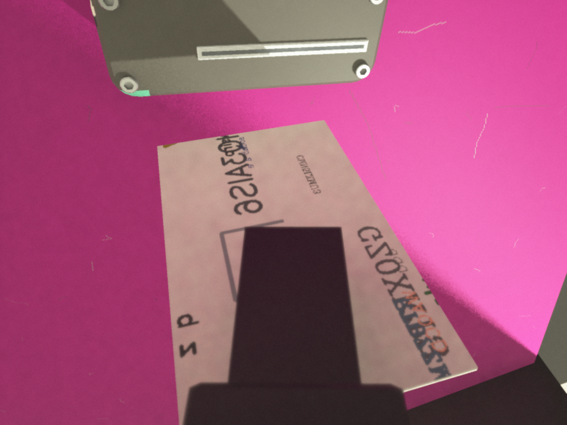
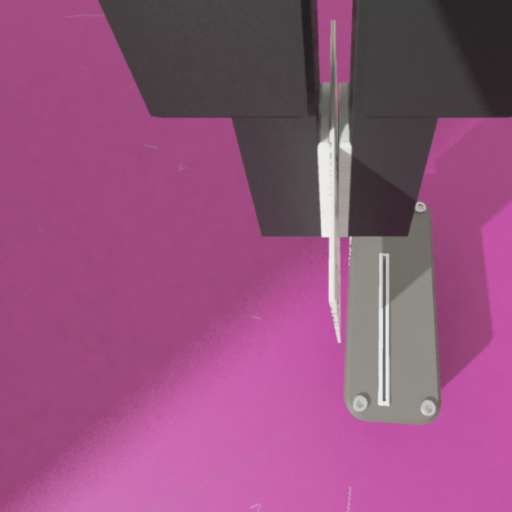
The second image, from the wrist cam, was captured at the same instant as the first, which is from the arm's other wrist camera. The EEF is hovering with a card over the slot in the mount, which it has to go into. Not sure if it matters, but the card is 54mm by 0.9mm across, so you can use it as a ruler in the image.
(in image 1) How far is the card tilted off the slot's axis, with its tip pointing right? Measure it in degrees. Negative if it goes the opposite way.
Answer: -1
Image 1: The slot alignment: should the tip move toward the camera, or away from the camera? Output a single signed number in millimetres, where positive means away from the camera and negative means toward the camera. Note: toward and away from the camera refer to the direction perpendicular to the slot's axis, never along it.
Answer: -11.0
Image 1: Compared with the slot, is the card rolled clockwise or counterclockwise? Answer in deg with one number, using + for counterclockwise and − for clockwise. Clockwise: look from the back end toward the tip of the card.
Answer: 3
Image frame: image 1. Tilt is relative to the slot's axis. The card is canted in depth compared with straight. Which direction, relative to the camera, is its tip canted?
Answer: Toward the camera
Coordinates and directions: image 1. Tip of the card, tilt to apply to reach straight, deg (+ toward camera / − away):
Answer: -2°
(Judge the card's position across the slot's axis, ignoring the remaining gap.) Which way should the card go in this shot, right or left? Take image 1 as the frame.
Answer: It should go right.
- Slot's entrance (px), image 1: [286, 50]
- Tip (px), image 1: [243, 133]
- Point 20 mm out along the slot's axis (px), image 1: [302, 77]
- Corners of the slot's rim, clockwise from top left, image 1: [204, 51], [361, 44], [361, 48], [205, 56]
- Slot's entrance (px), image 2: [384, 323]
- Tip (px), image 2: [339, 264]
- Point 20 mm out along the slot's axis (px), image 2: [391, 314]
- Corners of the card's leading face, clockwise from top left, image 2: [337, 201], [339, 201], [340, 338], [338, 338]
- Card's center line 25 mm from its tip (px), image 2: [338, 244]
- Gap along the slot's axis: 17.5 mm
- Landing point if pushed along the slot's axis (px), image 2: [338, 277]
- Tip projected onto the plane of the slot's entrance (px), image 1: [235, 106]
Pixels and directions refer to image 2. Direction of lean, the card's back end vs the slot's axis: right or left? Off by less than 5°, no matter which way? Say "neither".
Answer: neither
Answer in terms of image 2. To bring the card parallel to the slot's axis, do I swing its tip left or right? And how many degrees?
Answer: Left, 1°
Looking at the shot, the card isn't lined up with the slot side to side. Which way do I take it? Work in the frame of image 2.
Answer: Right
